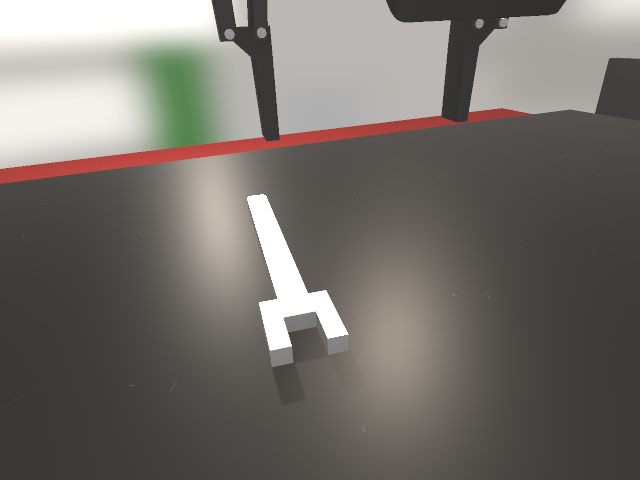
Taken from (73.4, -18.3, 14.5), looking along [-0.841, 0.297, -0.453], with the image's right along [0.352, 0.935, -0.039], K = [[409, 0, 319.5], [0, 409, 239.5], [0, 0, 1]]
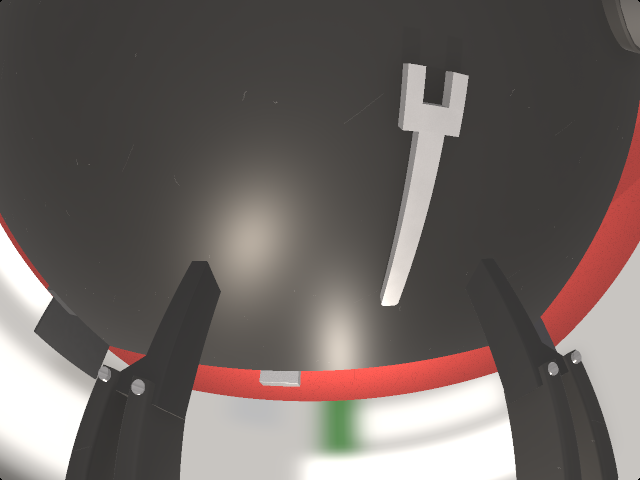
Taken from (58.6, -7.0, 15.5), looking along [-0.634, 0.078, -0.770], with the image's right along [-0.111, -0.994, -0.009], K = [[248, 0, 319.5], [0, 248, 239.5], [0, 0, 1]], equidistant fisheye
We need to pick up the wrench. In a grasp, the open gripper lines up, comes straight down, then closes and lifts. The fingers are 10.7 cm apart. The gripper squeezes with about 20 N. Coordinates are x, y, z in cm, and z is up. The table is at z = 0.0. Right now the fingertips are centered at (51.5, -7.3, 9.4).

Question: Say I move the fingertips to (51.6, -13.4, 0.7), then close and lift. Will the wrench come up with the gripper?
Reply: Yes
